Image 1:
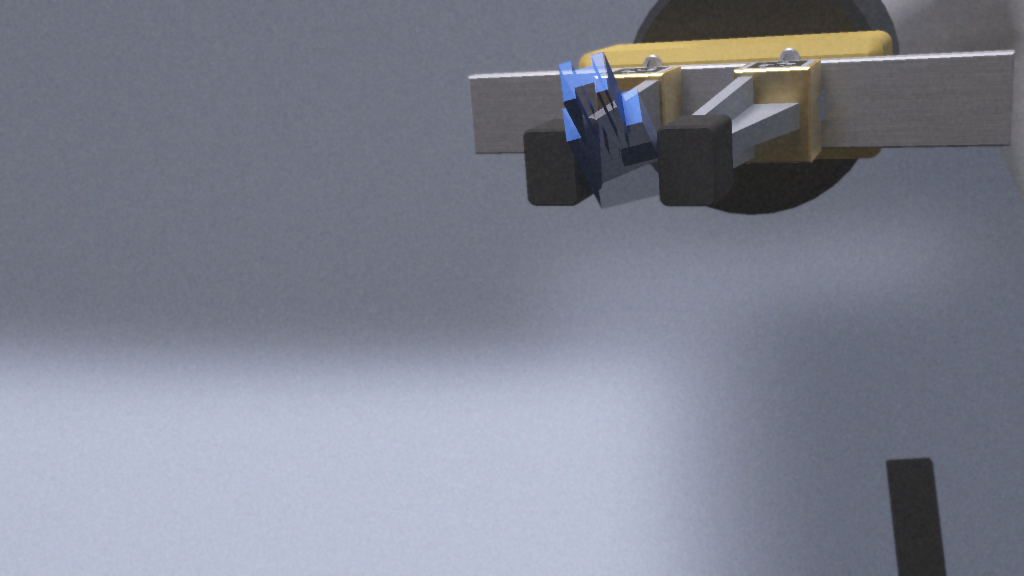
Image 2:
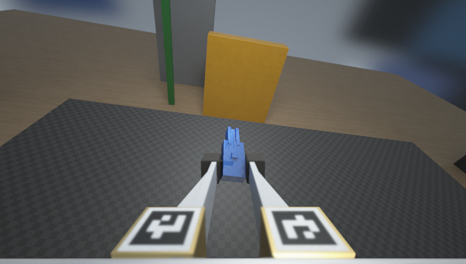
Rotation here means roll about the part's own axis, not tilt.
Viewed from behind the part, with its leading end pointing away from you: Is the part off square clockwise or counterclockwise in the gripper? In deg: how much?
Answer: 16.4° clockwise
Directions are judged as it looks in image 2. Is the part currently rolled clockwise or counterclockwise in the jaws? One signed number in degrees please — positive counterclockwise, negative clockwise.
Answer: -16.4
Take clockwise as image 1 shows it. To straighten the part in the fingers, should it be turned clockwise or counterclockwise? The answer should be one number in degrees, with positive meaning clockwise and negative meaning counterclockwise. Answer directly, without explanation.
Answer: 16.4
